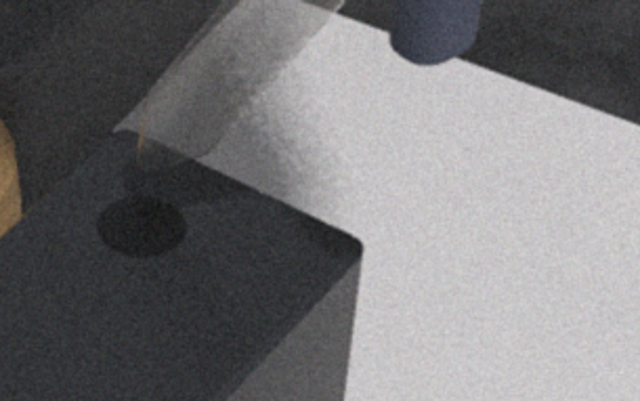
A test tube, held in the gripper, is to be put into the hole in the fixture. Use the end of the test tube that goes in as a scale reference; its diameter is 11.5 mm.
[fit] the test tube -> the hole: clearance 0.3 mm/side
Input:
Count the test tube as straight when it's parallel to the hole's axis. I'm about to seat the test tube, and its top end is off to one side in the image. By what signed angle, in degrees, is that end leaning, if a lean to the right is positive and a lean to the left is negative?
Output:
26°

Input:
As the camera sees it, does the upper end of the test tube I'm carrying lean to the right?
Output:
Yes

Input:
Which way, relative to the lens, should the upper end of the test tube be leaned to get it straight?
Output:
Away from the lens

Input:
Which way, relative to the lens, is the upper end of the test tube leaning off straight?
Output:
Toward the lens

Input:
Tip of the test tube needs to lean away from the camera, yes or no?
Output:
No

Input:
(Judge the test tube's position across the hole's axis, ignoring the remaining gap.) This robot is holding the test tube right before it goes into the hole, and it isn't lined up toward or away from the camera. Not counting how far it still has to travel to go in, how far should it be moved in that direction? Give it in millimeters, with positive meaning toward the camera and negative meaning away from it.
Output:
+6.6 mm

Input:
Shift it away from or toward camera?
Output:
Toward
